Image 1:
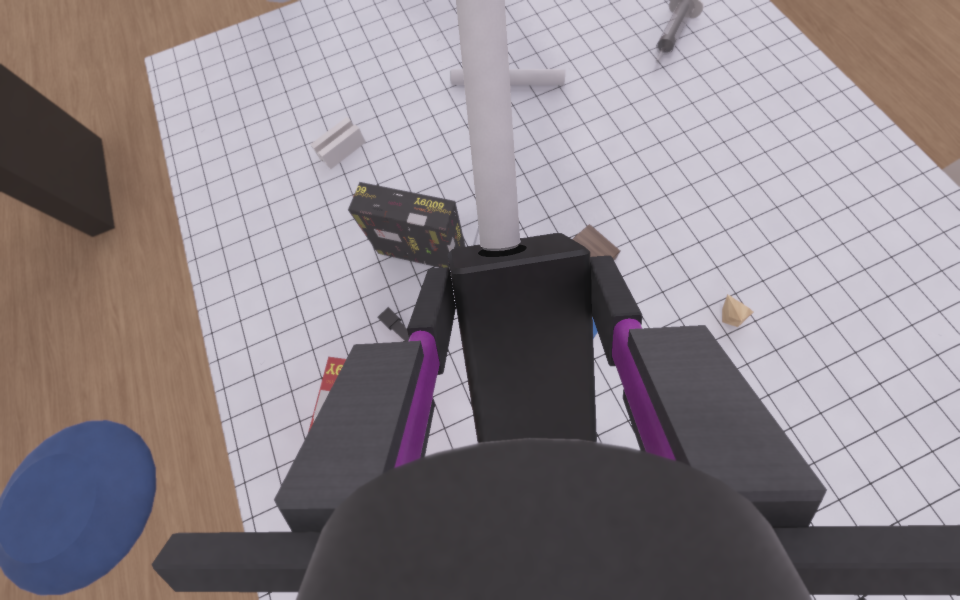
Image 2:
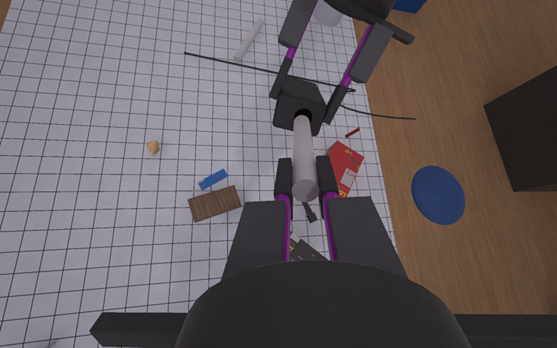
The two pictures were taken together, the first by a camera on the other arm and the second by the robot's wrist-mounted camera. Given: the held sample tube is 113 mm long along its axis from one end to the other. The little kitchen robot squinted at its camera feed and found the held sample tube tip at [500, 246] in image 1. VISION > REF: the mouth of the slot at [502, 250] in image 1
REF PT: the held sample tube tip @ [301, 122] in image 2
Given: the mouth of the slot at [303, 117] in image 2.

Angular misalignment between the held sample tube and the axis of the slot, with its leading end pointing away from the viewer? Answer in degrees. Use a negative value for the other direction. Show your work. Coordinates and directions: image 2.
If it were straight, the held sample tube would be seen about 19° from end-on
It's seen about 18° from end-on
Its tail end leans 19 - 18 = 1° toward the viewer, so its leading end points away from the viewer
So: 1
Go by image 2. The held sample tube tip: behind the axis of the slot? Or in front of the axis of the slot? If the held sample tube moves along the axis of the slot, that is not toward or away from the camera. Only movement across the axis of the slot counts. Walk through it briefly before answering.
Image 2: leading end at [301, 122], slot at [303, 117]
Image 1: leading end at [500, 246], slot at [502, 250]
Let g be the gap along the axis, d the offset away from image 2's camera, and s the offset to the right in image 2
s ≈ -2.2 mm
In image 2 it looks 4.3 mm out along the axis: 0.31 g + 0.95 d + 0.01 s = 4.3
In image 1 it looks 1.5 mm out along the axis: 0.97 g + 0.2 d - 0.13 s = 1.5
Solving: g = 0.3 mm, d = 4.4 mm
So: Behind
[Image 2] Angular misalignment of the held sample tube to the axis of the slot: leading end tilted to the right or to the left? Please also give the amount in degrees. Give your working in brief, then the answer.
Leading end at [301, 122]
50 mm back along its center line: [302, 143]
If it were straight, that would be at [304, 144]
The difference has a component of 1.4 px to the left
At about 1.36 px/mm, that's 1.4 / 1.36 = 1.0 mm
Its tail end leans asin(1.0 / 50) = 1° that way, so its leading end points to the right
So: Right, 1°
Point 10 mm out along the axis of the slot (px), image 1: [499, 221]
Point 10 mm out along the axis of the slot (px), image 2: [303, 120]
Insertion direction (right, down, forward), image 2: [0.04, -0.51, 0.86]
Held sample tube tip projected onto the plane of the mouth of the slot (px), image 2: [301, 122]
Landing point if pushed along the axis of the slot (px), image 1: [500, 247]
